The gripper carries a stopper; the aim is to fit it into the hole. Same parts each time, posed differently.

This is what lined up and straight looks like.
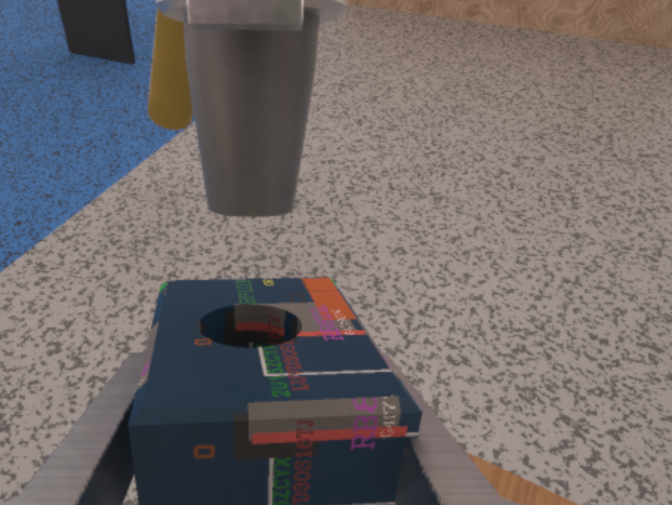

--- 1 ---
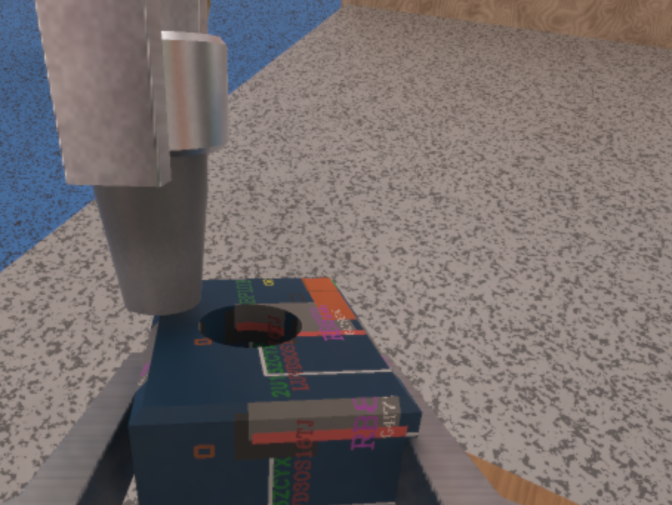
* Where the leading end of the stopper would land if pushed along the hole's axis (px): (164, 316)
